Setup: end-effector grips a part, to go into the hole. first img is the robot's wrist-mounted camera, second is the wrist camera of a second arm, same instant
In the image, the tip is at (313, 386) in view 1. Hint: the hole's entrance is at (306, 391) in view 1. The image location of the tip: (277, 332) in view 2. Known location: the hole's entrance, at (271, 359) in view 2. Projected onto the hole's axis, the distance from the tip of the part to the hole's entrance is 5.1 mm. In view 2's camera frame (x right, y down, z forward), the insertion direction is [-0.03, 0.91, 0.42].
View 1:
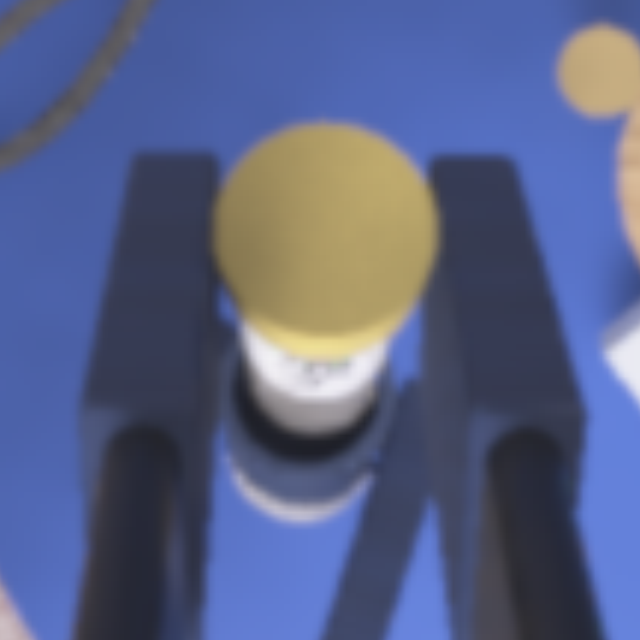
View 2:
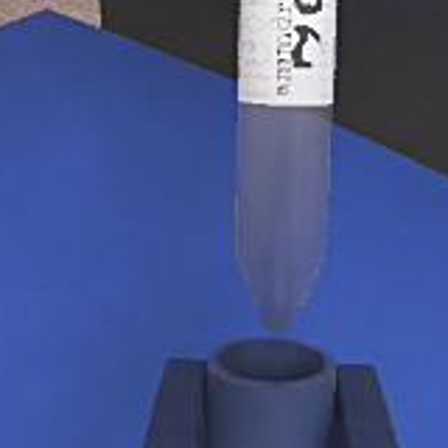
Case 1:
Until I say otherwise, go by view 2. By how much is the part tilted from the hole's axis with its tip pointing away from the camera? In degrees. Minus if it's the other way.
0
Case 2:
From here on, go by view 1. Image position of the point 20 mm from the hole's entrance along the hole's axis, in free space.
(308, 363)
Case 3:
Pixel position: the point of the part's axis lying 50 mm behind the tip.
(319, 303)
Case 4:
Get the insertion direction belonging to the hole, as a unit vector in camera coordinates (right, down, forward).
[-0.02, 0.26, 0.96]
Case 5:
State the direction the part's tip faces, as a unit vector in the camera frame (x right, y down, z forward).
[-0.02, 0.26, 0.96]
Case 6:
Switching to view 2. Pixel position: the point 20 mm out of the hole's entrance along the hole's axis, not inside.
(275, 247)
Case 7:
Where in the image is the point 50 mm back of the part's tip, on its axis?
(287, 32)
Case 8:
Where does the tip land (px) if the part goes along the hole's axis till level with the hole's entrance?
(276, 359)
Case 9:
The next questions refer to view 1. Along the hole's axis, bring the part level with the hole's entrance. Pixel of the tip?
(312, 393)
